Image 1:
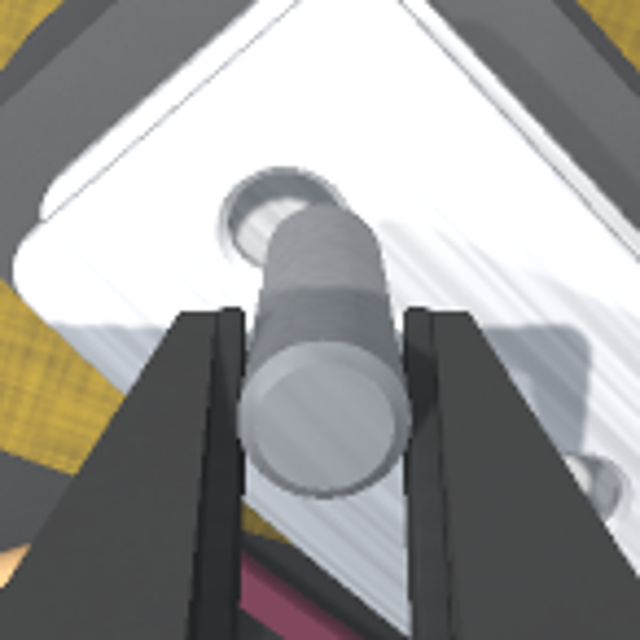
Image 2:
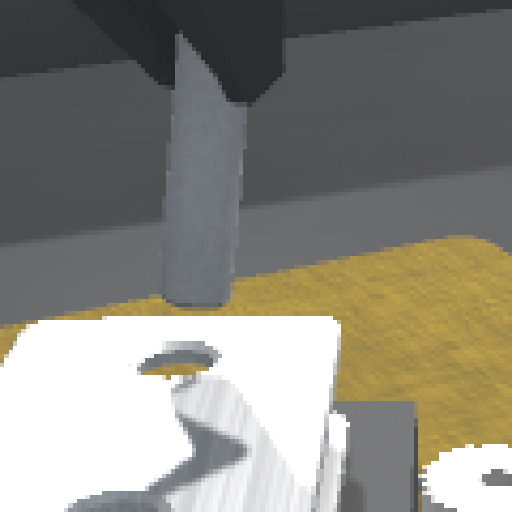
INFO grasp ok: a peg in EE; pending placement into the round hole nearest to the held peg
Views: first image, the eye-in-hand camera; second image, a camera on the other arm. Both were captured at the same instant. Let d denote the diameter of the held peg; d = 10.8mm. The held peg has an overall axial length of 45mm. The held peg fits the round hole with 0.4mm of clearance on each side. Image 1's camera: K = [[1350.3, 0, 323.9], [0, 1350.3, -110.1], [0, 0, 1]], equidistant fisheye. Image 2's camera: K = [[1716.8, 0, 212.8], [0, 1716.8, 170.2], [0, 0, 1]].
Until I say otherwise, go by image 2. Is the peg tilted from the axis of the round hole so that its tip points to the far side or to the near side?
Near side
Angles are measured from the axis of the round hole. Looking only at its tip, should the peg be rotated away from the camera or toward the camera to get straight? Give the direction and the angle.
Away from the camera, 7.1°
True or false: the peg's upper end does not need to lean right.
true
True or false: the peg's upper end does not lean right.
false
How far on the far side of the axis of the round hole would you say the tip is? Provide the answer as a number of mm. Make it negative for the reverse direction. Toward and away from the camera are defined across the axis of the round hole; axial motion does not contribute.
-2
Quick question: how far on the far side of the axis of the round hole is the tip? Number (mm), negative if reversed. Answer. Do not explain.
-2
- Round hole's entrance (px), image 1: [285, 230]
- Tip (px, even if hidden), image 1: [323, 257]
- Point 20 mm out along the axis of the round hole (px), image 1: [279, 323]
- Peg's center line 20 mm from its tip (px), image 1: [324, 316]
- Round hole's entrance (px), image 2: [175, 359]
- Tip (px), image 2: [194, 302]
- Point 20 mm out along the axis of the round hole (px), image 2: [163, 232]
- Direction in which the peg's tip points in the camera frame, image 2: [-0.08, 0.98, 0.17]
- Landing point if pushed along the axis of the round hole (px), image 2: [199, 362]
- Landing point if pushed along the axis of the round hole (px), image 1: [323, 216]
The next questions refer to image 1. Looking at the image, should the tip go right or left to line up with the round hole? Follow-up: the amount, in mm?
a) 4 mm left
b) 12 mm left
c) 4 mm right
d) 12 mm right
a
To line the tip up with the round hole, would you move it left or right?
Left
